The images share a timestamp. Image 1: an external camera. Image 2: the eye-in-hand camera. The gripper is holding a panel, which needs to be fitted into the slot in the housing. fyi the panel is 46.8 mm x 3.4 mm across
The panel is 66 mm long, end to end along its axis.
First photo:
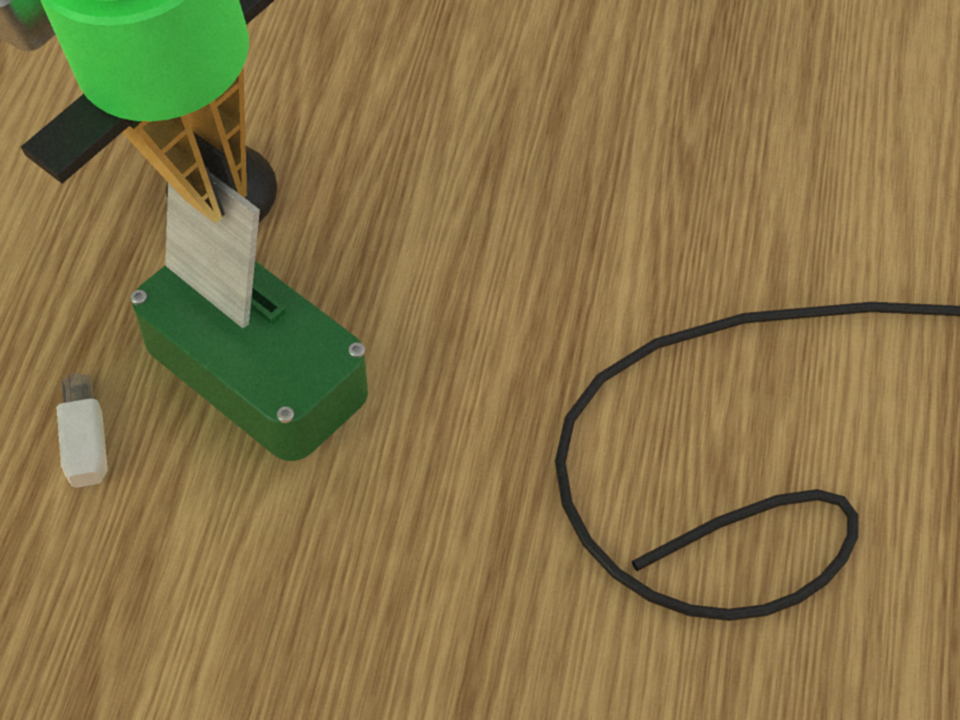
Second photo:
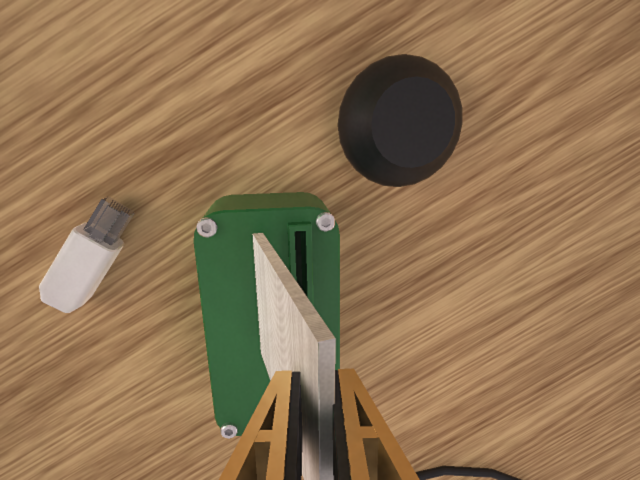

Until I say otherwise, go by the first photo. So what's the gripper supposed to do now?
Tilt the panel's back end 11 deg to the left and 5 deg toward the viewer, pivoting on its leading end. Shift the panel 13.0 mm to the right and 7.0 mm away from the viewer. Then push it straight in.
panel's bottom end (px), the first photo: x=206, y=294
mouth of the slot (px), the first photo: x=235, y=279
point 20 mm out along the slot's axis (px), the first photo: x=229, y=251
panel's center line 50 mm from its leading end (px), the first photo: x=212, y=208
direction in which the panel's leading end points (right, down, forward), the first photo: [-0.17, 0.64, 0.74]
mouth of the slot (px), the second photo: x=302, y=292
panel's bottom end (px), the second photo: x=261, y=295
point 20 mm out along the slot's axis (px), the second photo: x=307, y=319
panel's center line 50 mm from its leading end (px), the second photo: x=302, y=387
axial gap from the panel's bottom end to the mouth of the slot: 3.0 mm
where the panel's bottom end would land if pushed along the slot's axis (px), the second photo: x=261, y=292
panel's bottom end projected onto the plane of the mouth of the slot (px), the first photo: x=207, y=299
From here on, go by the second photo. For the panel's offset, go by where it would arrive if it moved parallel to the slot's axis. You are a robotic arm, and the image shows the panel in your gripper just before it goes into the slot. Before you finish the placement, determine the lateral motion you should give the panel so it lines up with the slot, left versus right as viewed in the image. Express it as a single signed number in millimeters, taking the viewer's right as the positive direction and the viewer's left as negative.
+14.7 mm
